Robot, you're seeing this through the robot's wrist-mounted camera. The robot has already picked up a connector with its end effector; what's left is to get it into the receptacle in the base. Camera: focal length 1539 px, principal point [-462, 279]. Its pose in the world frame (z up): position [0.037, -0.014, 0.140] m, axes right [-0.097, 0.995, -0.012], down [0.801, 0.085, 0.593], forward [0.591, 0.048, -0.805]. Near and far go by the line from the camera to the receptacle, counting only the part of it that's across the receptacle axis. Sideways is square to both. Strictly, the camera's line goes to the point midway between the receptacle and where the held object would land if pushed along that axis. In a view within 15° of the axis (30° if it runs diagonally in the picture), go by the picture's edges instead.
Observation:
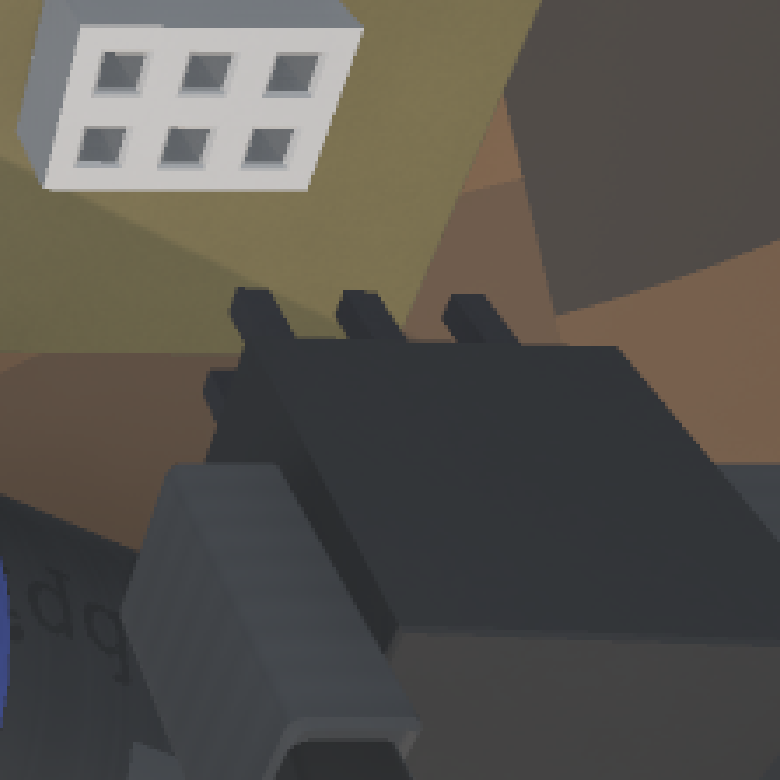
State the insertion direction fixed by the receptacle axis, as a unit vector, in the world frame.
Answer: [0.00, 0.00, -1.00]

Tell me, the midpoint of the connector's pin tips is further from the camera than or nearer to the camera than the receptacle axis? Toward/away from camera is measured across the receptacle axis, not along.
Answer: further

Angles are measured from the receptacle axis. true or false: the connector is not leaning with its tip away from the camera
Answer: false

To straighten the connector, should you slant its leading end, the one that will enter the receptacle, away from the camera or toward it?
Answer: toward

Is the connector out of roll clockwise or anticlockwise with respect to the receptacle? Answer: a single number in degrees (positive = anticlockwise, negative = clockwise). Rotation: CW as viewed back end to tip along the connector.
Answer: 0

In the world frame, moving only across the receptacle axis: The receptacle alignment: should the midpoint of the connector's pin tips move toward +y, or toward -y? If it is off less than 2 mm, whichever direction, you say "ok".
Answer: ok

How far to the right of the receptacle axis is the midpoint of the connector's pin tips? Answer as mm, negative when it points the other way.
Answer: -0.8

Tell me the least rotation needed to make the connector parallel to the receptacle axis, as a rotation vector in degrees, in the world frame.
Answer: [-2, 0, 0]

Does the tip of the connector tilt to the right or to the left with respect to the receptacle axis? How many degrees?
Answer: right, 2°

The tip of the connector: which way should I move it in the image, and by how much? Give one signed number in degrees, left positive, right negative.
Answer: 2°

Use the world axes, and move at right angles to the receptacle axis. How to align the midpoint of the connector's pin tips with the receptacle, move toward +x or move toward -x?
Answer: -x

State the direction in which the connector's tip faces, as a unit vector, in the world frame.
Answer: [0.00, 0.04, -1.00]
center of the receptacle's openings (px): [197, 111]
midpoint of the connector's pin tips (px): [338, 344]
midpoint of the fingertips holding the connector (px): [440, 541]
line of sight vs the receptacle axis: 37°
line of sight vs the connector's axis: 44°
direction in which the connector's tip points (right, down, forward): [0.05, -0.59, 0.81]
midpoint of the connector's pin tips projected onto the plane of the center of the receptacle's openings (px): [197, 126]
